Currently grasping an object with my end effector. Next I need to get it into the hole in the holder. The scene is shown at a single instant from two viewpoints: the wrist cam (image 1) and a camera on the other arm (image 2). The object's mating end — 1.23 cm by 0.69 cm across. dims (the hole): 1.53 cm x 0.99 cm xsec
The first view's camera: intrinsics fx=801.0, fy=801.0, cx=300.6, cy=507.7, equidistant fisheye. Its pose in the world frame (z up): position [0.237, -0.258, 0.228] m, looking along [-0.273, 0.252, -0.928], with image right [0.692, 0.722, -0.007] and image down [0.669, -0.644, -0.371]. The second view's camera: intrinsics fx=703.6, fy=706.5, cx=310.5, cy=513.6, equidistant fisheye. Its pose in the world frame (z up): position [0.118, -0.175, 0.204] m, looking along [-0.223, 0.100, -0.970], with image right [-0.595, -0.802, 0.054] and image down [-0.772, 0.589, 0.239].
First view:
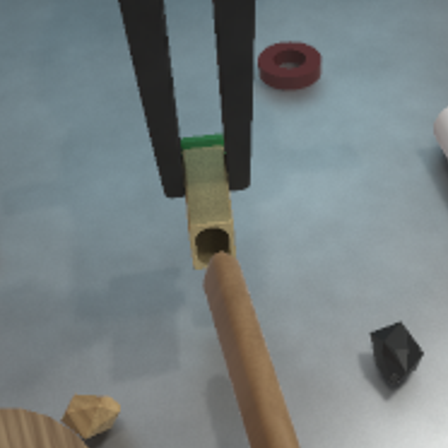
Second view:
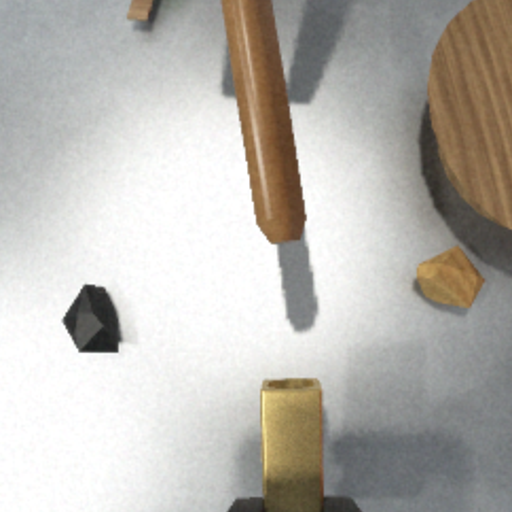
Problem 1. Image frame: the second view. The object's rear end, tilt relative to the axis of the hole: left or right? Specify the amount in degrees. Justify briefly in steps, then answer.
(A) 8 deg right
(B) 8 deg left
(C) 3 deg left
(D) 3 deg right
Leading end at (285,242)
30 mm back along its center line: (260,85)
If it were straight, that would be at (283,83)
The difference has a component of 22.8 px left
At about 5.59 px/mm, that's 22.8 / 5.59 = 4.1 mm
Its rear end leans asin(4.1 / 30) = 8° that way, so its leading end points right
Answer: B
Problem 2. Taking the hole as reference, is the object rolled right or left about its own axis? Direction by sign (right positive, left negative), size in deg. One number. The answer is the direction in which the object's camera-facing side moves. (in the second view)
-25
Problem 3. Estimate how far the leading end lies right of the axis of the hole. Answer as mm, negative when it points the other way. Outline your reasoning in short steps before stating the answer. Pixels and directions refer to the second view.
Leading end at (285,242), hole at (291,383)
Gap along the axis ≈ 29.0 mm
Pushed straight in, it lands at (287,400)
Its miss has a component of 3.5 px left
Scale that way ≈ 5.0 px/mm
Offset = 3.5 / 5.0 = 0.7 mm
Answer: -0.7
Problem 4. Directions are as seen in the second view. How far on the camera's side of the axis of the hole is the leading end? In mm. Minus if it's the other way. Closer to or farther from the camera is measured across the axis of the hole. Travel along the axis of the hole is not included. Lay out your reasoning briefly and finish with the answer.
The second view: leading end at (285,242), hole at (291,383)
The first view: leading end at (217,262), hole at (213,246)
Let g be the gap along the axis, d the offset away from the second view's camera, and s the offset to the right in the second view
s ≈ -0.7 mm
In the second view it looks 25.6 mm out along the axis: 0.99 g + 0.14 d = 25.6
In the first view it looks 4.1 mm out along the axis: 0.7 g + 0.71 d = 4.1
Solving: g = 29.1 mm, d = -22.9 mm
Answer: 22.9
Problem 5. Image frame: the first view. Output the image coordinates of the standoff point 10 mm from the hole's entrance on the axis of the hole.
(215,271)
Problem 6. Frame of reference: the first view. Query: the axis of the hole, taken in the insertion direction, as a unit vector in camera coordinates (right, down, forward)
[-0.14, -0.89, 0.44]
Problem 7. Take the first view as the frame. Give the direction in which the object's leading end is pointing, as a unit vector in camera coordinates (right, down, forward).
[-0.27, -0.86, 0.43]
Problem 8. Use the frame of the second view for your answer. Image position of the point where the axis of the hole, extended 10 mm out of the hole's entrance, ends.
(290,337)
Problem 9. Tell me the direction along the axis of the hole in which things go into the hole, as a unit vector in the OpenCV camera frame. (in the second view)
[0.01, 0.95, 0.32]
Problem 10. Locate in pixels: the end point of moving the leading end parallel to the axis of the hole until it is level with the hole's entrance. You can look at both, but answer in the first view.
(209,187)
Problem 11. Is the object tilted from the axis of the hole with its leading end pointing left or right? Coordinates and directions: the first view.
left
